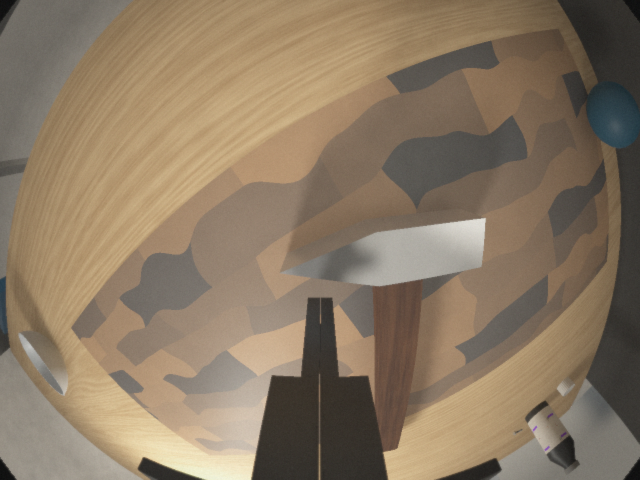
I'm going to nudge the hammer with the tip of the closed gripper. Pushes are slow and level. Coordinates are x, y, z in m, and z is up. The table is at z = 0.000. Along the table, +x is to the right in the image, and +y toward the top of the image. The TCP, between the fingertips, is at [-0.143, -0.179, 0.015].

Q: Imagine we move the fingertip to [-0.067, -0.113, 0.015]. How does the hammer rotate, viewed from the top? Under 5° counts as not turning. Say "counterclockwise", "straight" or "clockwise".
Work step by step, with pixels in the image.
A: The push goes from [320, 310] to [451, 205].
In the image, it goes mostly right.
The center of mass is at [403, 272].
The push's line passes above the center of mass.
Pushing right, above the center of mass, turns it clockwise.
Answer: clockwise

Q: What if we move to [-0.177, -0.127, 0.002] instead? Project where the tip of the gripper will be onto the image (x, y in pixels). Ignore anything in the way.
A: [264, 222]

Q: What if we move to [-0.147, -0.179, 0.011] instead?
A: [313, 306]
